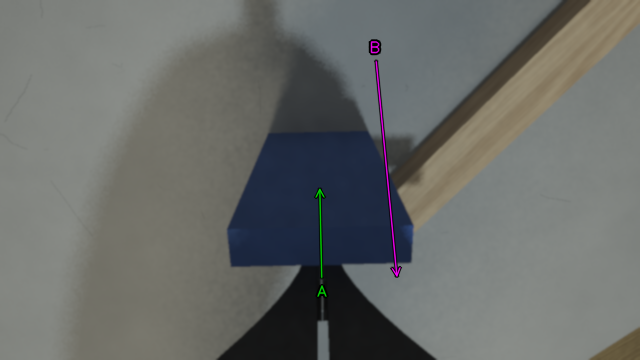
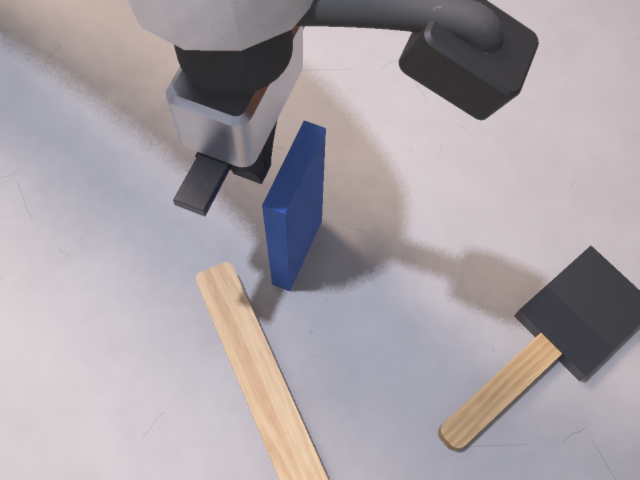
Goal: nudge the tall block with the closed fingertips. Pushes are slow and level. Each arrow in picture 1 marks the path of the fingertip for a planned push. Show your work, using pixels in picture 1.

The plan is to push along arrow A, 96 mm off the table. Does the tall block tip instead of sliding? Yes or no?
Center of mass: (319, 179)
Path: (321, 277) to (319, 189)
The push is 96 mm up, and the edge of the base is 7 mm past the center of mass.
Tipping takes table friction over about 0.1, and most tables have more.
Answer: Yes
